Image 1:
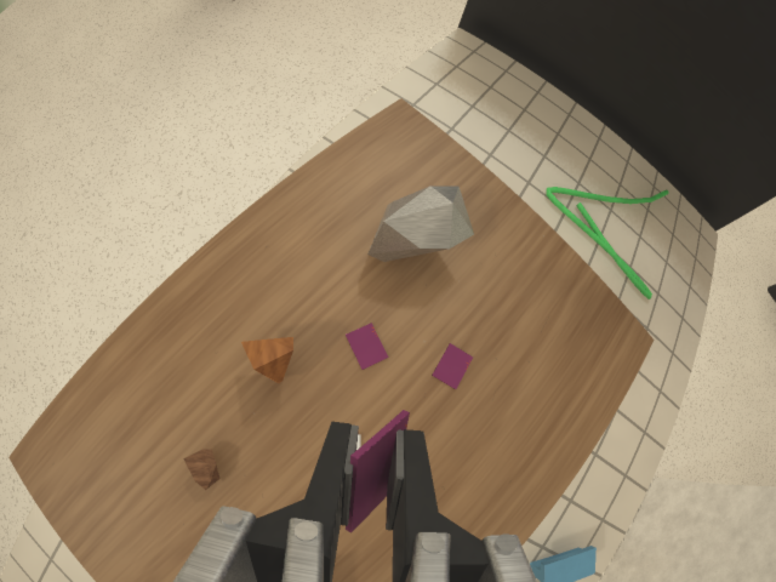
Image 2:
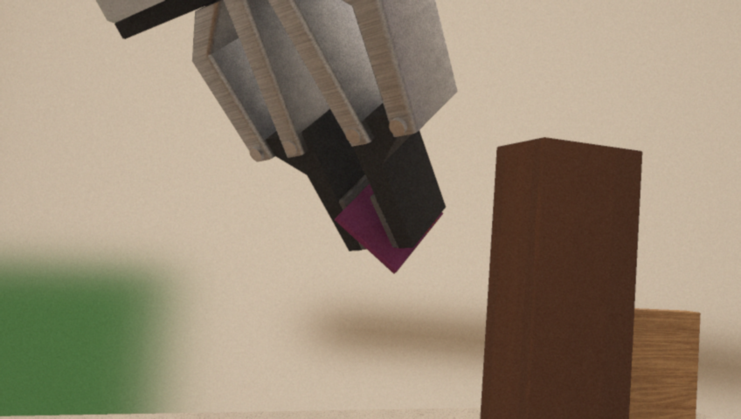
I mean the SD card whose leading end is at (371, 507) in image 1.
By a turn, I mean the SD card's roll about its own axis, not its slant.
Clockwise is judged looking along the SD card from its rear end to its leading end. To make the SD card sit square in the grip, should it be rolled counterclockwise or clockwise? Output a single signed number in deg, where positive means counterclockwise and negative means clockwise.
+32
